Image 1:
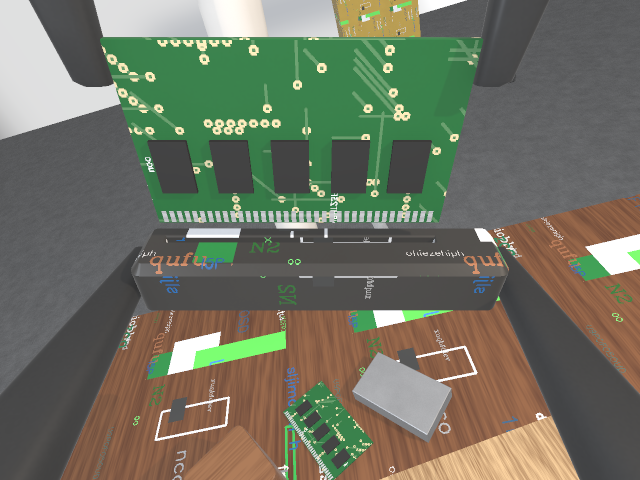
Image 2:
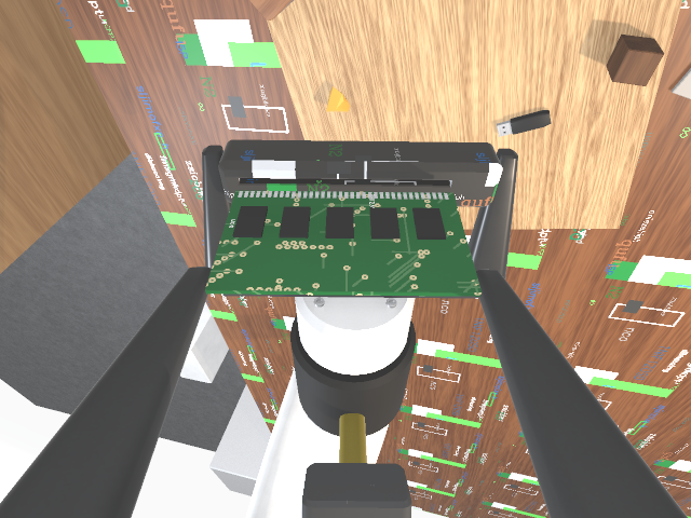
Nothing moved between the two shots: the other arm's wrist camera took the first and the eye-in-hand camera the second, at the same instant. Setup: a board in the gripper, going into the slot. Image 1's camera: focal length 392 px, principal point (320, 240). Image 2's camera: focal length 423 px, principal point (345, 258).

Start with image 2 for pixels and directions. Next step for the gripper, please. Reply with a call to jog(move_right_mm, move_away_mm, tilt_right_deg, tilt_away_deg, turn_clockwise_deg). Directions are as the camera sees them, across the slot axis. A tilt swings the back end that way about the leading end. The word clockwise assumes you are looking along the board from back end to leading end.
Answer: jog(0.0, 0.0, 0, 0, 0)
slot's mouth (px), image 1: (300, 239)
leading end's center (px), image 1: (299, 221)
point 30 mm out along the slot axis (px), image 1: (296, 139)
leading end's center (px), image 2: (344, 193)
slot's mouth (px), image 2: (344, 182)
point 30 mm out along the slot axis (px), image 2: (344, 240)
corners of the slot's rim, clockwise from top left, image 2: (240, 178), (448, 180), (447, 186), (241, 184)
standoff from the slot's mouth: 6 mm
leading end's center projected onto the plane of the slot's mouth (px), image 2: (344, 182)
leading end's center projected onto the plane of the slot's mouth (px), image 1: (300, 239)
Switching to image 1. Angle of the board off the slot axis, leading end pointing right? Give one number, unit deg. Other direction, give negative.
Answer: 0
